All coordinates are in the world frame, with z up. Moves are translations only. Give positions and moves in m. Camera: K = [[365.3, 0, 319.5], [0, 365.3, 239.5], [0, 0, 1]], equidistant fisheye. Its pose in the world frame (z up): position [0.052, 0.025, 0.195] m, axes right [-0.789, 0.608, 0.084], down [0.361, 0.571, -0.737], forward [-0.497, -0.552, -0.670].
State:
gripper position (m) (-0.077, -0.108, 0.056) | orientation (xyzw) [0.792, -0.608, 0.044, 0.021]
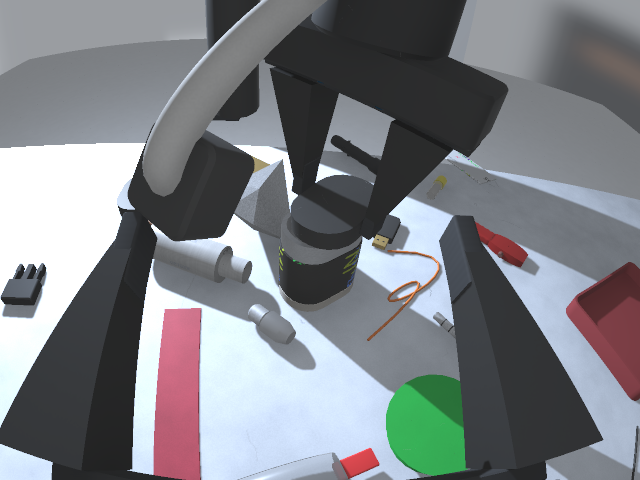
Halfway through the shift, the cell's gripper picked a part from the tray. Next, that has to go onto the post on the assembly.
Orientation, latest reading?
[0.792, -0.608, 0.044, 0.021]
